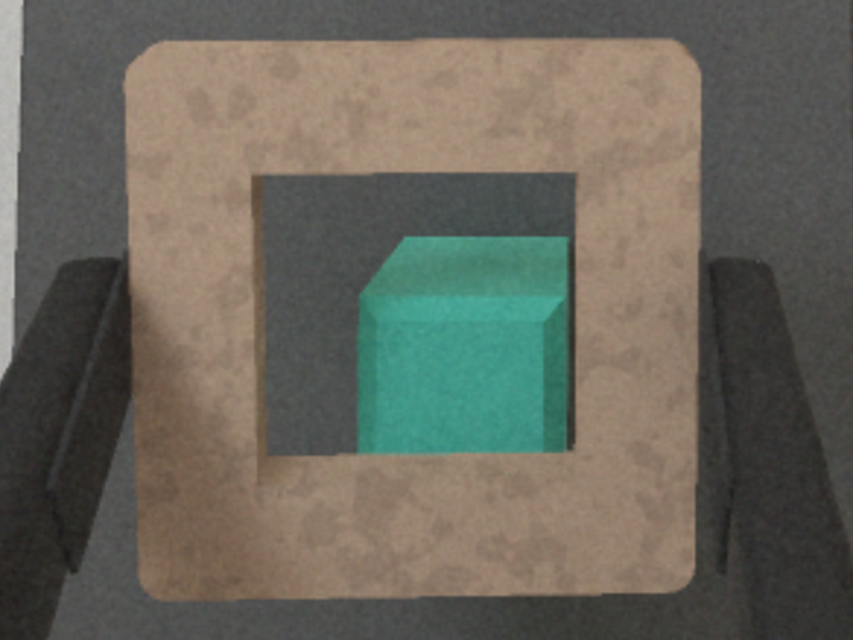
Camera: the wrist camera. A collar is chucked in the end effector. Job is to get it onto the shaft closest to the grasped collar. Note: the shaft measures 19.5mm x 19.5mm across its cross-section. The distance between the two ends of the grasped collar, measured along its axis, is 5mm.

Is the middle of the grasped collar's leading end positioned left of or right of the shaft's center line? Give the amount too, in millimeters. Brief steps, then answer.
Leading end at [420, 306], shaft at [459, 407]
Gap along the axis ≈ 7.6 mm
Pushed straight on, it lands at [428, 290]
Its miss has a component of 31.8 px left
Scale that way ≈ 10.79 px/mm
Offset = 31.8 / 10.79 = 2.9 mm
=> Left, 2.9 mm

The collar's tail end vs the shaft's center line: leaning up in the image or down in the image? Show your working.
Leading end at [420, 306]
10 mm back along its center line: [413, 352]
If it were straight, that would be at [407, 329]
The difference has a component of 23.8 px down in the image
At about 12.57 px/mm, that's 23.8 / 12.57 = 1.9 mm
Its tail end leans asin(1.9 / 10) = 11° that way, so its leading end points up in the image
=> Down

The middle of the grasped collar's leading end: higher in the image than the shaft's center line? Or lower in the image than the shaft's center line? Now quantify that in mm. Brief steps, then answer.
Leading end at [420, 306], shaft at [459, 407]
Gap along the axis ≈ 7.6 mm
Pushed straight on, it lands at [428, 290]
Its miss has a component of 116.8 px up in the image
Scale that way ≈ 11.03 px/mm
Offset = 116.8 / 11.03 = 10.6 mm
=> Higher, 10.6 mm

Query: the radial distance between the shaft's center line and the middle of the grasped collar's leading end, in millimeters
11.0 mm
